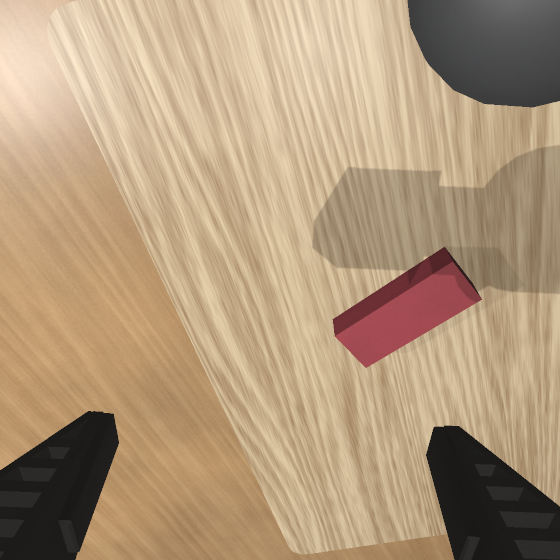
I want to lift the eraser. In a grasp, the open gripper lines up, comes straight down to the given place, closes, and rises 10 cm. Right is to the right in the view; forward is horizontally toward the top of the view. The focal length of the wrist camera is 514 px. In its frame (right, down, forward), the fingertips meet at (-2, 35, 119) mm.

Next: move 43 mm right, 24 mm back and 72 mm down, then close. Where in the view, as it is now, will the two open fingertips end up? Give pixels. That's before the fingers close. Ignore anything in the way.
(298, 325) and (491, 333)

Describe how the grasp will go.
The fingers miss it, and close on air.
